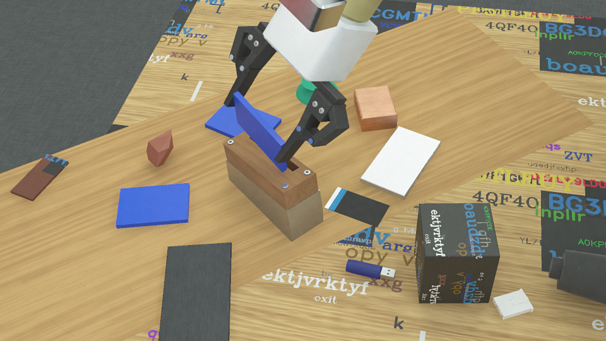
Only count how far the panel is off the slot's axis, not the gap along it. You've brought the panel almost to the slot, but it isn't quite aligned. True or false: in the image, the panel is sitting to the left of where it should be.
True
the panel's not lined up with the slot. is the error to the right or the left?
to the left
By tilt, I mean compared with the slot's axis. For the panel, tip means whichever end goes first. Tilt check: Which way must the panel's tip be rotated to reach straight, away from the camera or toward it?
The tip must be rotated 21.7° toward the camera.
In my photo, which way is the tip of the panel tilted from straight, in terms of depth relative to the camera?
Away from the camera
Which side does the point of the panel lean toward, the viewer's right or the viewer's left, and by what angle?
The viewer's left, 3.4°
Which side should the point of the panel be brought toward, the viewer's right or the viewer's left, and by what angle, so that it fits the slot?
The viewer's right, 3.4°
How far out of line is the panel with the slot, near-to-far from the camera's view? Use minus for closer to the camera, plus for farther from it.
-4.9 mm
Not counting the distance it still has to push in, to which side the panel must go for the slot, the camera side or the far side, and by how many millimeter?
To the far side, 4.9 mm.
